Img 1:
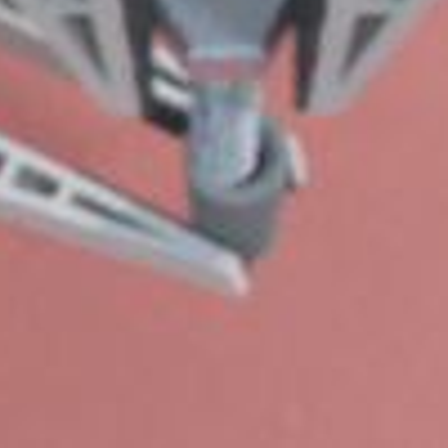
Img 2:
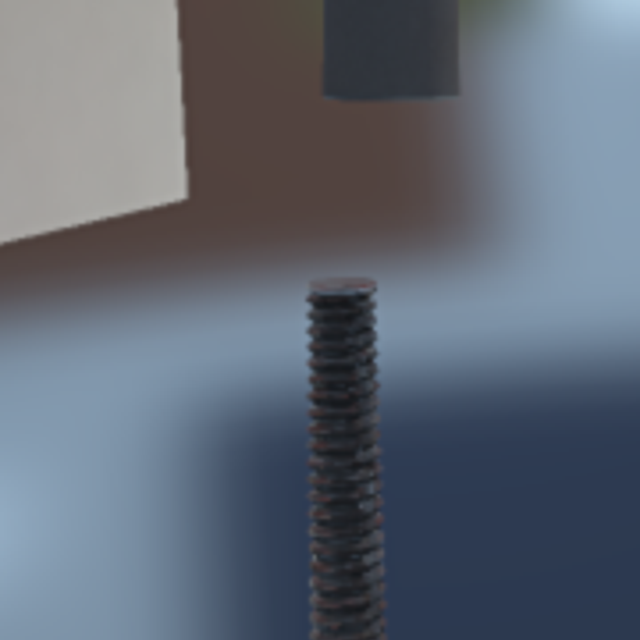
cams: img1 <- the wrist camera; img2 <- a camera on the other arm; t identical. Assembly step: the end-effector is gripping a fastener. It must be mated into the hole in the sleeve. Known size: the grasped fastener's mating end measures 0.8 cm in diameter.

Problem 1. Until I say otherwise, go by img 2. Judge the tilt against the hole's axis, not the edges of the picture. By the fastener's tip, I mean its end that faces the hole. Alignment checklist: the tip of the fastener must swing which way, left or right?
right
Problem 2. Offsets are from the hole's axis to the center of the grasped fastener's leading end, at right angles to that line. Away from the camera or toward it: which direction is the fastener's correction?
Toward the camera.
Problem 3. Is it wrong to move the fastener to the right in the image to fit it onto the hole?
No
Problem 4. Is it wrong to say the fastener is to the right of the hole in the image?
Yes
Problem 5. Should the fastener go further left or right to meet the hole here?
right
